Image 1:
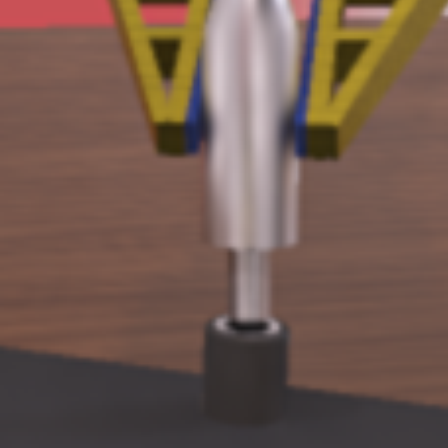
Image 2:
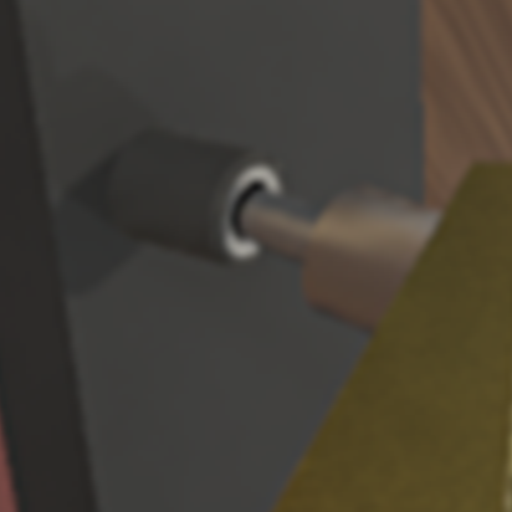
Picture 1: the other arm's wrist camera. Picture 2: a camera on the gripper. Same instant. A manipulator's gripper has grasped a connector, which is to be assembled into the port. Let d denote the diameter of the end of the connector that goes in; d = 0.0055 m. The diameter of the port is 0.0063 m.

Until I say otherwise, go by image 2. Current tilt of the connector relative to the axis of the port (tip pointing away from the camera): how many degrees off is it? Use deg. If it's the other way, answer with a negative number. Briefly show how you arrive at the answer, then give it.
Tip at (252, 213)
10 mm back along its center line: (337, 246)
If it were straight, that would be at (342, 238)
The difference has a component of 2.0 px toward the camera
At about 5.61 px/mm, that's 2.0 / 5.61 = 0.4 mm
Its tail end leans asin(0.4 / 10) = 2° that way, so its tip points away from the camera
Answer: 2
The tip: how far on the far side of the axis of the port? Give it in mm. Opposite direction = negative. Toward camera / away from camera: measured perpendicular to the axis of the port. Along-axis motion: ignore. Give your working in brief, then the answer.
Image 2: tip at (252, 213), port at (251, 211)
Image 1: tip at (247, 322), port at (247, 325)
Let g be the gap along the axis, d the offset away from image 2's camera, and s the offset downward in image 2
s ≈ 0.2 mm
In image 2 it looks 0.1 mm out along the axis: 0.83 g + 0.56 d = 0.1
In image 1 it looks 0.4 mm out along the axis: 0.95 g - 0.21 d + 0.22 s = 0.4
Solving: g = 0.3 mm, d = -0.3 mm
Answer: -0.3
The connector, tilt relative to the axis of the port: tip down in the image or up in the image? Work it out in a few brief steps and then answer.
Tip at (252, 213)
10 mm back along its center line: (337, 246)
If it were straight, that would be at (342, 238)
The difference has a component of 9.4 px down in the image
At about 10.93 px/mm, that's 9.4 / 10.93 = 0.9 mm
Its tail end leans asin(0.9 / 10) = 5° that way, so its tip points up in the image
Answer: up
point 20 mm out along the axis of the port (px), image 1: (254, 178)
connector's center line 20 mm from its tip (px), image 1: (249, 172)
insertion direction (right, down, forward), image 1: [-0.01, 0.97, 0.23]
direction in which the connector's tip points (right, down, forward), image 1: [0.01, 0.99, 0.14]
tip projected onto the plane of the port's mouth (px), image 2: (249, 212)
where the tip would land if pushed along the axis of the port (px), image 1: (247, 324)
